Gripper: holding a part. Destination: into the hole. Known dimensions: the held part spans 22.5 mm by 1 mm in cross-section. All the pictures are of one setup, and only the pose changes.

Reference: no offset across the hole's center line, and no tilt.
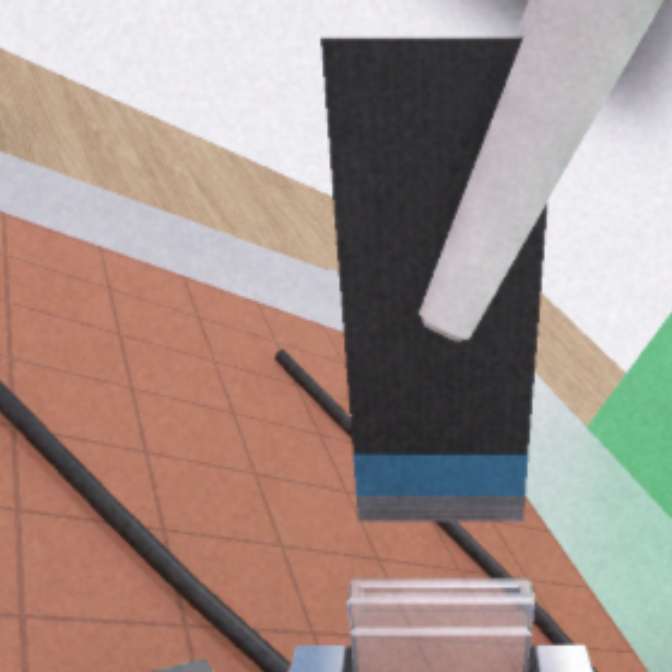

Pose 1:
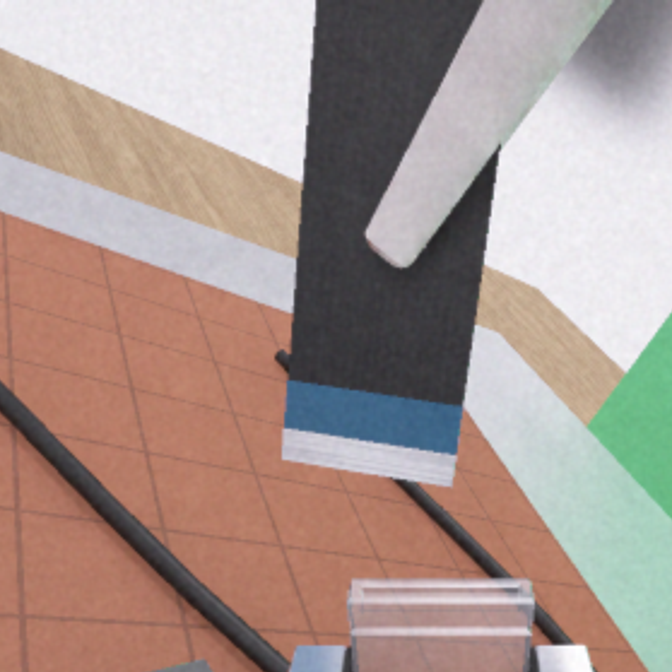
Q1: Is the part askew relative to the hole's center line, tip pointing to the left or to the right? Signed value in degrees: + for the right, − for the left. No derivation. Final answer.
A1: -9

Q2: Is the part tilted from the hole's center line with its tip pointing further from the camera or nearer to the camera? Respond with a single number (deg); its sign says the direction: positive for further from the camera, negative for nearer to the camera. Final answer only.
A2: -19

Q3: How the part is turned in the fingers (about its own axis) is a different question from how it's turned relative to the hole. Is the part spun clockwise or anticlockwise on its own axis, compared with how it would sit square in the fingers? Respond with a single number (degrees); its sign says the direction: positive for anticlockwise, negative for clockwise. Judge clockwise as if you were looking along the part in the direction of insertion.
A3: -1
